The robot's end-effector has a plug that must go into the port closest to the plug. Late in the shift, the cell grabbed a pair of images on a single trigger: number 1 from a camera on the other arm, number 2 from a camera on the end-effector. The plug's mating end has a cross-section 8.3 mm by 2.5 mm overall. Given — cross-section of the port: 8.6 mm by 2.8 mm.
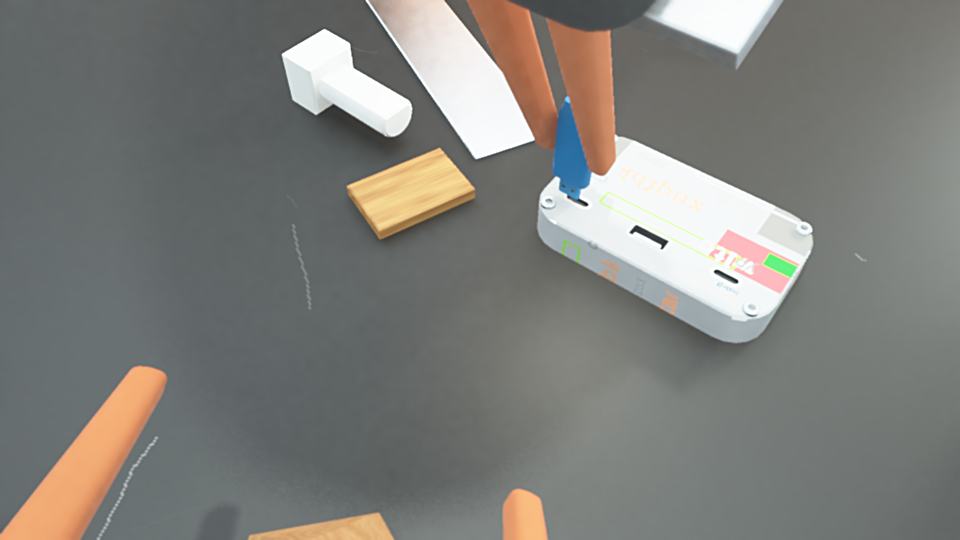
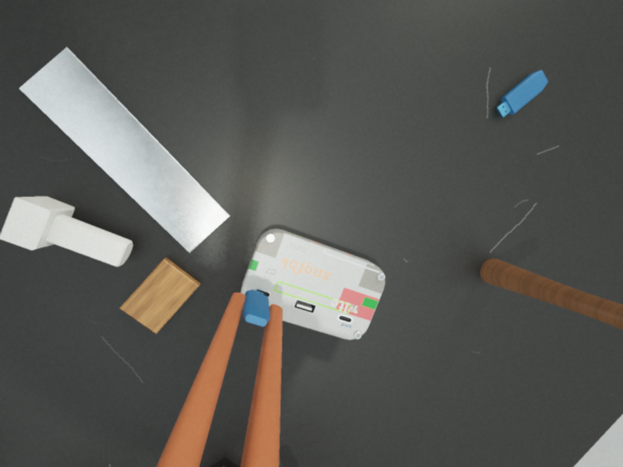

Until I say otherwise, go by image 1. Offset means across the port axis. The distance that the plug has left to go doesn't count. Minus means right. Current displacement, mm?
3 mm
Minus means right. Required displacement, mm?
-3 mm
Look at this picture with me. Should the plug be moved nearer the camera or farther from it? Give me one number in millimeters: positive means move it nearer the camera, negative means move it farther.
+1 mm
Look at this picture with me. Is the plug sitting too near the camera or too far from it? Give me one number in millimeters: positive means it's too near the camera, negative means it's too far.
-1 mm
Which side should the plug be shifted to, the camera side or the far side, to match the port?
The camera side, 1 mm.
